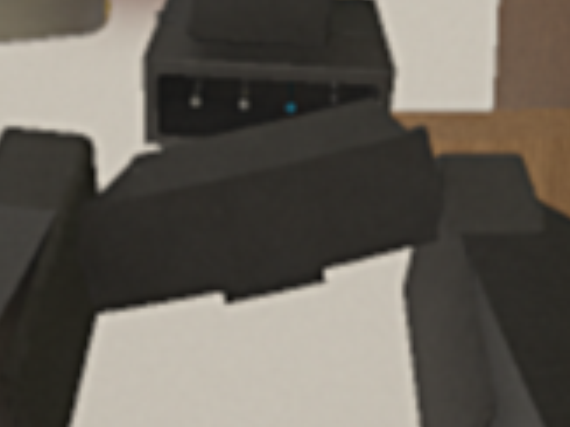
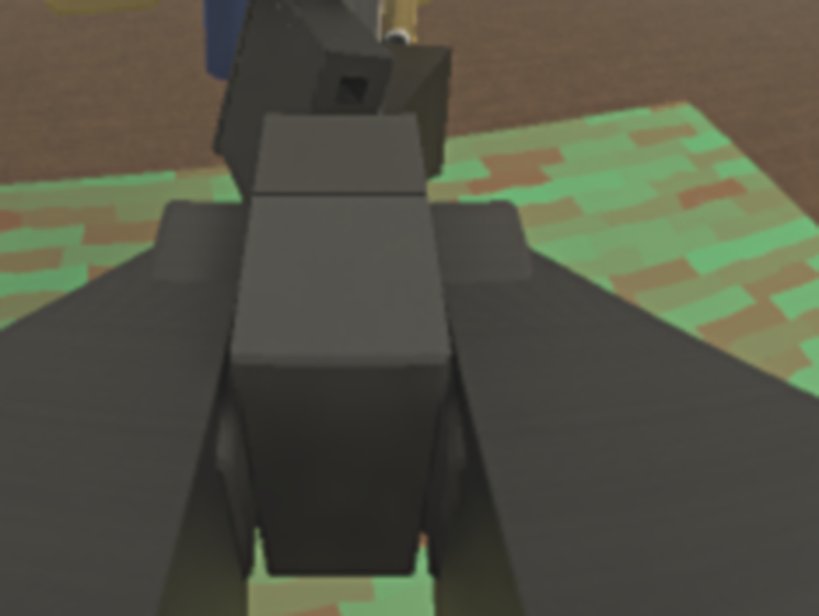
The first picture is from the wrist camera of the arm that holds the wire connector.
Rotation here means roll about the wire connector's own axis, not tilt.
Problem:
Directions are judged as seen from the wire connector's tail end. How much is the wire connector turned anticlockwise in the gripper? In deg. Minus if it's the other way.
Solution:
17
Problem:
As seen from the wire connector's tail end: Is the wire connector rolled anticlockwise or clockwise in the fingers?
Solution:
Anticlockwise
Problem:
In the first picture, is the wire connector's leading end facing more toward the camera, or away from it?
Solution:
Away
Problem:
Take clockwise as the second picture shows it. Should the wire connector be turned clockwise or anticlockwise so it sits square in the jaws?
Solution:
Anticlockwise
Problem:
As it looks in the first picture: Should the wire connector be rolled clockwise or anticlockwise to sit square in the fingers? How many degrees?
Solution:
17° clockwise
